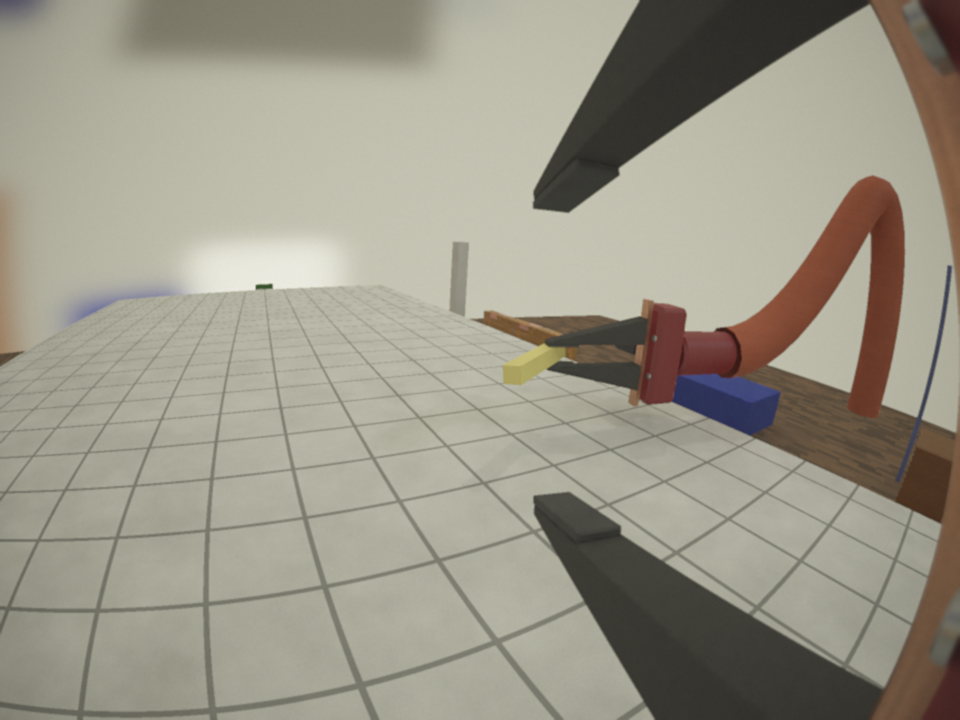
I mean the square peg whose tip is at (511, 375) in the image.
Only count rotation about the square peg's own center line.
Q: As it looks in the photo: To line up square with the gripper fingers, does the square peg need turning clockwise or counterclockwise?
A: clockwise

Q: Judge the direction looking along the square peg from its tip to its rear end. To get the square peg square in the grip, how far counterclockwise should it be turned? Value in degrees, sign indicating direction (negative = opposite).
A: -7.5

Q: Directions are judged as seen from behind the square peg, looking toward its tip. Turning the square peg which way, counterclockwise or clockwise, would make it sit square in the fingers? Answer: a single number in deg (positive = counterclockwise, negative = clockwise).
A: 7.5
